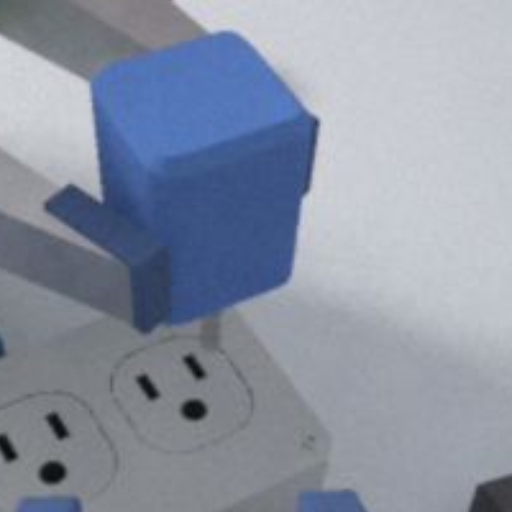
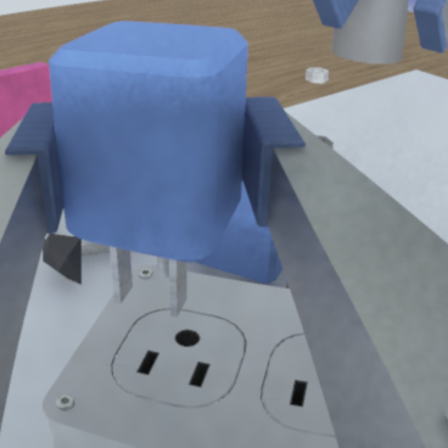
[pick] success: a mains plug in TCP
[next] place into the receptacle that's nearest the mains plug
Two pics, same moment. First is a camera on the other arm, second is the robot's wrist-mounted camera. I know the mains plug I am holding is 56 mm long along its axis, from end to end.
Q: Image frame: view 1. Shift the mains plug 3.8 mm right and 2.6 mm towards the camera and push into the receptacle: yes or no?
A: No. That move goes the wrong way. Move the mains plug 3.8 mm left and 2.6 mm towards the camera. Then push it straight in.
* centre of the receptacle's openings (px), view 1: [181, 392]
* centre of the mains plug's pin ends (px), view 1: [198, 325]
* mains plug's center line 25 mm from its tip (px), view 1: [199, 237]
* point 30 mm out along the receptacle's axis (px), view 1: [180, 302]
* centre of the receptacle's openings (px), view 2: [180, 353]
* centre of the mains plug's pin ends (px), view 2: [159, 288]
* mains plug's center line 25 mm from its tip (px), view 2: [156, 190]
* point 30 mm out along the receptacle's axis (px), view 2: [179, 255]
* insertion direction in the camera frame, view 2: [0.00, 0.91, 0.40]
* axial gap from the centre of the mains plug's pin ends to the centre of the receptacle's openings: 20.1 mm
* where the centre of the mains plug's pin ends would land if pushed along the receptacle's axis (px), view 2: [161, 350]
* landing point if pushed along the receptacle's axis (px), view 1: [197, 383]
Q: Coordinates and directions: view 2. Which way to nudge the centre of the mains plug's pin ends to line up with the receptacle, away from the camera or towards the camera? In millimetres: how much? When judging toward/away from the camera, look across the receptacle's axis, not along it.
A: 1.2 mm towards
